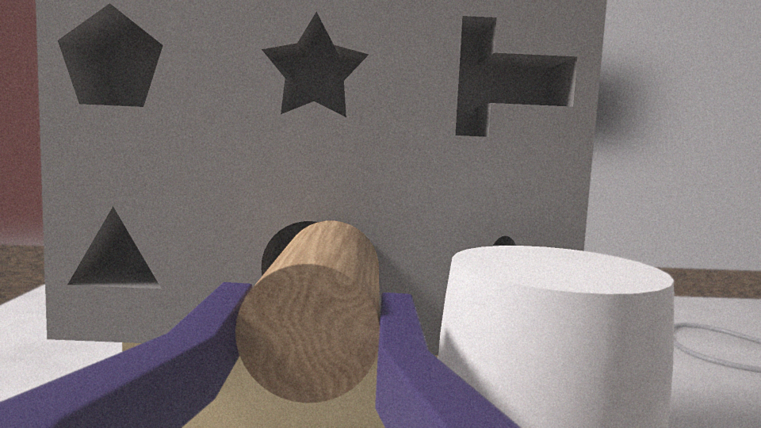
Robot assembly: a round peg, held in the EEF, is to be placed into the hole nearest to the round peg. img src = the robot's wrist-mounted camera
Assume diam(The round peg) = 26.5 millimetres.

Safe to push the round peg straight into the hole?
No. Move the round peg 6 mm to the left. Then push it straight in.
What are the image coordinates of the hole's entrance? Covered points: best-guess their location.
(309, 268)
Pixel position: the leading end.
(331, 267)
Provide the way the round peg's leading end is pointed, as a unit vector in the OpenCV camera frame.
[-0.01, -0.13, 0.99]
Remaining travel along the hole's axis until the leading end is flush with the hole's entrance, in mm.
Hard to tell when looking along the axis: probably 0 to 8 mm. A look from the side would help.
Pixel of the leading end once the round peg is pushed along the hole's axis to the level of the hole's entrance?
(331, 266)
